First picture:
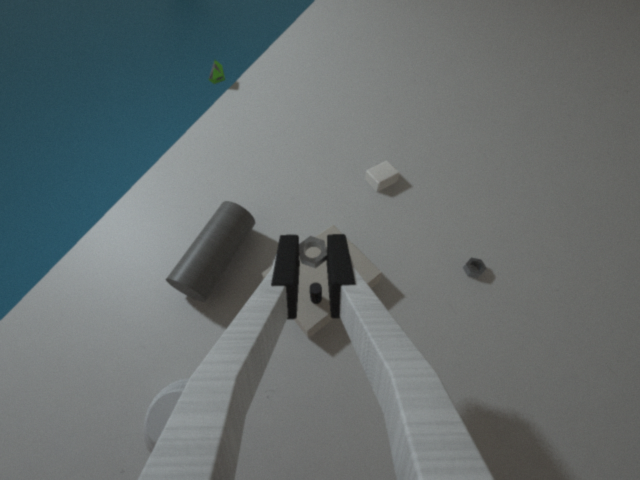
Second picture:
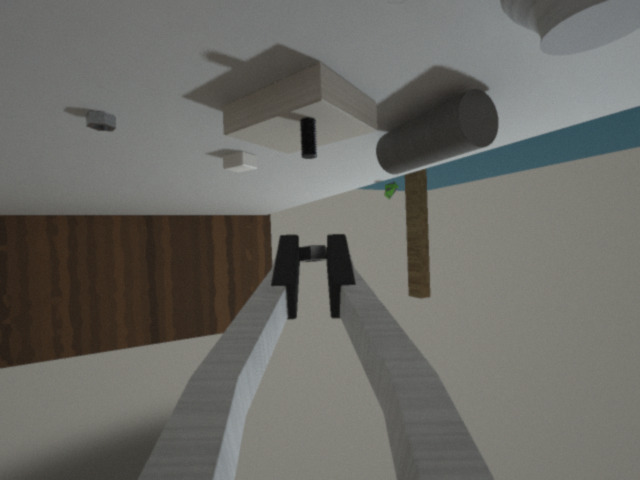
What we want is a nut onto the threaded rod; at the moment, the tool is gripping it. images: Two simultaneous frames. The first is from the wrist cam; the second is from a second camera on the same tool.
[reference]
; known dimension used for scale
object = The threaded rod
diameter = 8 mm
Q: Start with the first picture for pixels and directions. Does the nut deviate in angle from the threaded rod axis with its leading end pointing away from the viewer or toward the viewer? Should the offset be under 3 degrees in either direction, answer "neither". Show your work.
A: Leading end at (313, 254)
10 mm back along its center line: (312, 247)
If it were straight, that would be at (312, 244)
The difference has a component of 2.8 px toward the viewer
At about 1.83 px/mm, that's 2.8 / 1.83 = 1.5 mm
Its rear end leans asin(1.5 / 10) = 9° that way, so its leading end points away from the viewer
Final answer: Away
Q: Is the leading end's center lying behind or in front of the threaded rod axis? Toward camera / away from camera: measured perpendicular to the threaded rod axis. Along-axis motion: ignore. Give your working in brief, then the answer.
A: The first picture: leading end at (313, 254), threaded rod at (315, 287)
The second picture: leading end at (312, 246), threaded rod at (309, 157)
Let g be the gap along the axis, d the offset away from the first picture's camera, and s the offset to the right in the first picture
s ≈ -0.1 mm
In the first picture it looks 16.3 mm out along the axis: 0.4 g + 0.92 d = 16.3
In the second picture it looks 42.2 mm out along the axis: 0.97 g + 0.25 d + 0.01 s = 42.2
Solving: g = 43.9 mm, d = -1.3 mm
Final answer: In front
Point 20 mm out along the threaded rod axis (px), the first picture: (314, 273)
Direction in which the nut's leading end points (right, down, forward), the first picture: [0.06, 0.38, 0.92]
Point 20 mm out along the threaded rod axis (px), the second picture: (310, 198)
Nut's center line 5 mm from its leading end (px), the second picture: (313, 257)
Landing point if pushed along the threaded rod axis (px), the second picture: (309, 156)
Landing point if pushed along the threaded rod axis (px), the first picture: (315, 290)
